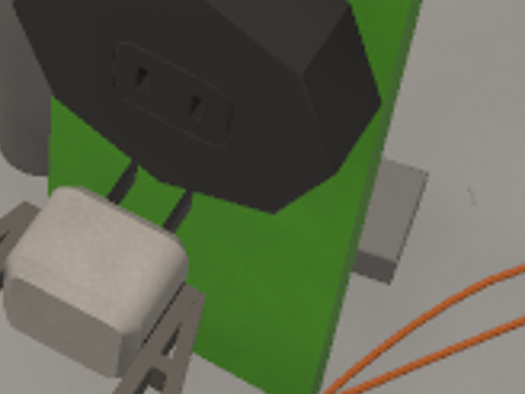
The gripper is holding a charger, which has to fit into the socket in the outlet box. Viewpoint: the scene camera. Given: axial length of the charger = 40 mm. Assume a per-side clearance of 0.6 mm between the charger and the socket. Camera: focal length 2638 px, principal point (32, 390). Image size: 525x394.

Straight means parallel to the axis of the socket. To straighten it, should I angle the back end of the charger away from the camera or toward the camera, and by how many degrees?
Away from the camera, 4 degrees

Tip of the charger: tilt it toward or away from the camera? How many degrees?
Toward, 4°

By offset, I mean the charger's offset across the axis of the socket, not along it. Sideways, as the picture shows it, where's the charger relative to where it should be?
Too far right

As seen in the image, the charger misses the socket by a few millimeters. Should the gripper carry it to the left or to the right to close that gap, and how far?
To the left, 9 mm

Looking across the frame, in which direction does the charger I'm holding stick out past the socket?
To the right.
